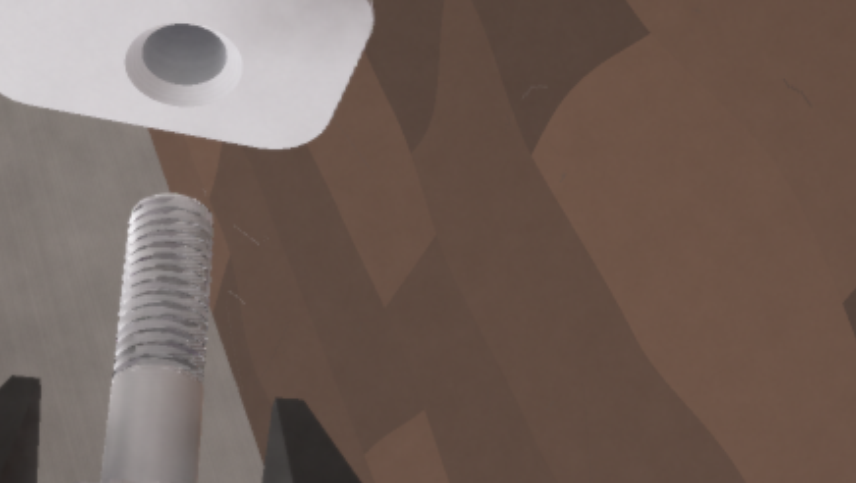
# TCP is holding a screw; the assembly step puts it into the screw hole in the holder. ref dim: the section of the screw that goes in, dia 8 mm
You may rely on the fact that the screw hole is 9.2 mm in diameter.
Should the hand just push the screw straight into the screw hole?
Yes. It's lined up and straight, so push it straight in.
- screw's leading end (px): [172, 217]
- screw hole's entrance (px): [183, 66]
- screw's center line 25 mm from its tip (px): [151, 461]
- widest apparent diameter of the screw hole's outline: 86 px
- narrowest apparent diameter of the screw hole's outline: 61 px
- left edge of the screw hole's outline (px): [140, 63]
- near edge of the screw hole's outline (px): [186, 34]
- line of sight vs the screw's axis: 53°
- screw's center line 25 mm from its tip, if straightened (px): [151, 461]
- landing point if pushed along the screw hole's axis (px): [183, 66]
